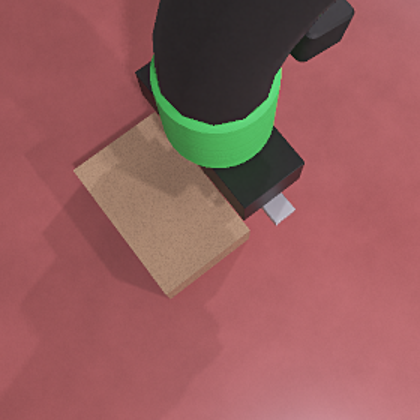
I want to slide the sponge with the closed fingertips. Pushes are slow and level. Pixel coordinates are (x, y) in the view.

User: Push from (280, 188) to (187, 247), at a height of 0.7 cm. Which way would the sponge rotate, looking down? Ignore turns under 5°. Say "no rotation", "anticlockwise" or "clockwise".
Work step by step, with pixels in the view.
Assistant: In the view, it goes mostly left.
The center of mass is at (162, 205).
The push's line passes below the center of mass.
Pushing left, below the center of mass, turns it clockwise.
Answer: clockwise
